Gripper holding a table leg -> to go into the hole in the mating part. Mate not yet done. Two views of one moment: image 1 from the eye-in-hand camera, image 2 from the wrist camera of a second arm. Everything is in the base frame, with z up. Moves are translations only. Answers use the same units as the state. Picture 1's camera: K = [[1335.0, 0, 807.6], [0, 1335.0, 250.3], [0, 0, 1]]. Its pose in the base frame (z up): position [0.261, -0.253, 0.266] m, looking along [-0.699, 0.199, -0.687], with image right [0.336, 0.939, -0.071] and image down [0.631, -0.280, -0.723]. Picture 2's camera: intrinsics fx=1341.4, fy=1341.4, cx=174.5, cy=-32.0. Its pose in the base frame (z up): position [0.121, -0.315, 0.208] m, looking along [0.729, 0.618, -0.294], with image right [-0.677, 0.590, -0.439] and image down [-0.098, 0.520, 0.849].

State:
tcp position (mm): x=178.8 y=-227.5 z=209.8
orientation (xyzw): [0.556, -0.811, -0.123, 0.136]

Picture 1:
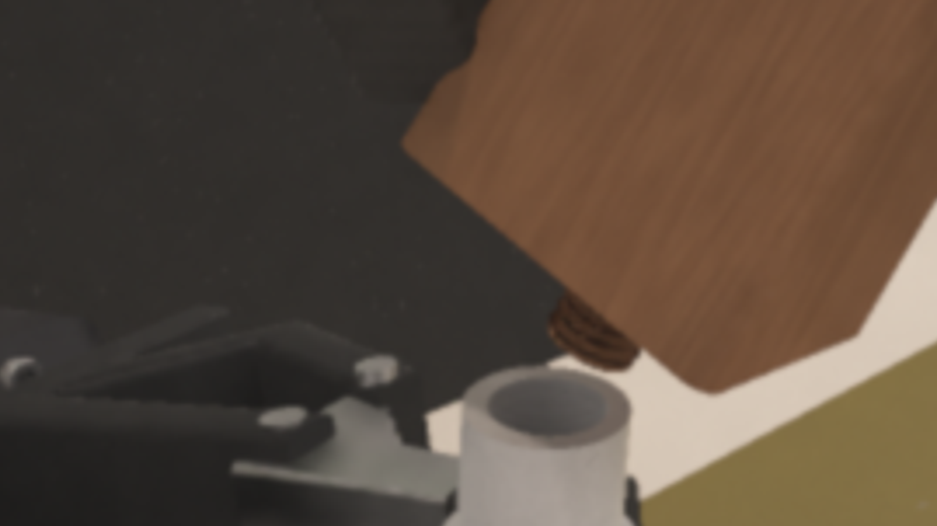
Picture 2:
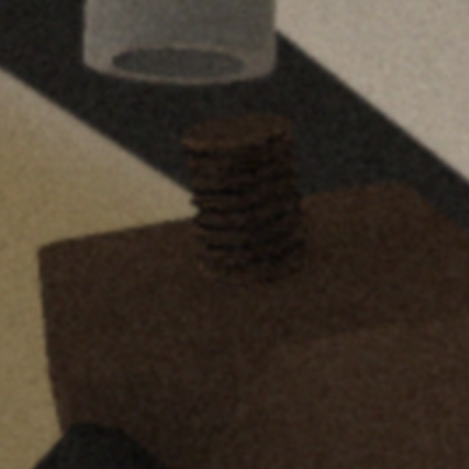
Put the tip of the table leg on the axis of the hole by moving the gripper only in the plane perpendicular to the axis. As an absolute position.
x=180.9 y=-230.8 z=211.5
